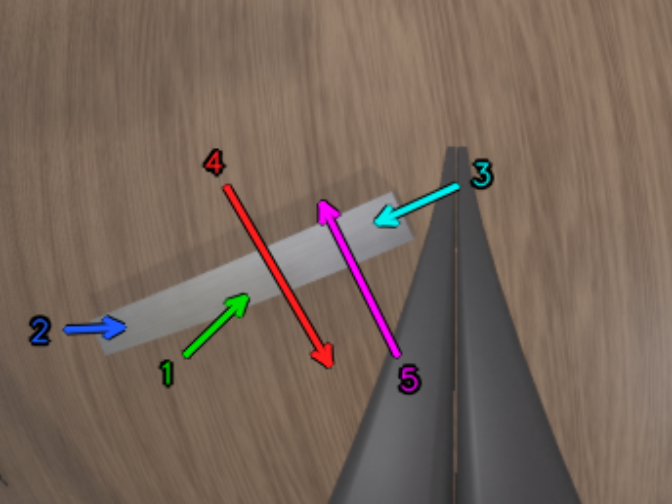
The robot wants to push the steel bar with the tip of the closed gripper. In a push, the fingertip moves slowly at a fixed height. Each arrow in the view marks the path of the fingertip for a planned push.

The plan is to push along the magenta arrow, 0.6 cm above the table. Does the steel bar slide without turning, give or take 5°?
No
